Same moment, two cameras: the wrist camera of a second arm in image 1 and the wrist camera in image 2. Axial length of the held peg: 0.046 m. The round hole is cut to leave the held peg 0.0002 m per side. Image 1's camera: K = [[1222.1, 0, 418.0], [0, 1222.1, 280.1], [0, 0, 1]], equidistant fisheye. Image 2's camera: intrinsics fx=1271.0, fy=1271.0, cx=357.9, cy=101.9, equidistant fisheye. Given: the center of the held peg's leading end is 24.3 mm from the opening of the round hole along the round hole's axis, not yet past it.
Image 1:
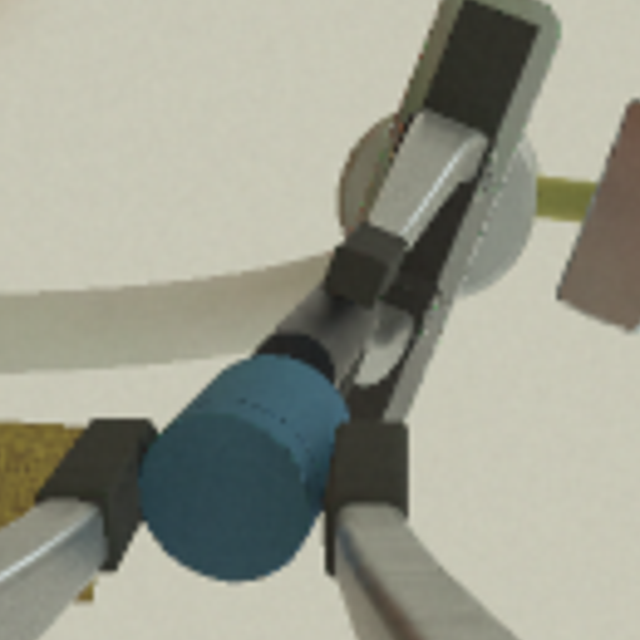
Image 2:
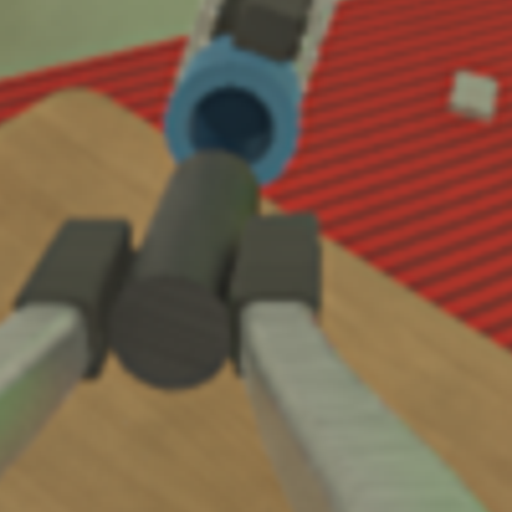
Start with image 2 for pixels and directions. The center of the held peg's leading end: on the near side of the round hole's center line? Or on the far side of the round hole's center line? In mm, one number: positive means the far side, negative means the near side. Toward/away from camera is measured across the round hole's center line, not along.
3.5
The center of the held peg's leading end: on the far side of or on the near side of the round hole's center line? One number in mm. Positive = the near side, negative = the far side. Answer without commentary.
-3.5
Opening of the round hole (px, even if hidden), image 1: (274, 431)
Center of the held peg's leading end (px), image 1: (291, 374)
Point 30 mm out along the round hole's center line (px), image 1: (322, 367)
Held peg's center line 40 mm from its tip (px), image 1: (340, 314)
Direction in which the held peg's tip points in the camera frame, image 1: [-0.12, 0.20, -0.97]
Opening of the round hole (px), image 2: (231, 128)
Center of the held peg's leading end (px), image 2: (213, 196)
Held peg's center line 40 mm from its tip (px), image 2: (176, 311)
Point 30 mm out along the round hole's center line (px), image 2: (215, 185)
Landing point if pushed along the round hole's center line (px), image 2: (226, 149)
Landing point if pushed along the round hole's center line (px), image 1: (248, 427)
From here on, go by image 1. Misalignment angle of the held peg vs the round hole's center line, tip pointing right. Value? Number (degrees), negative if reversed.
1
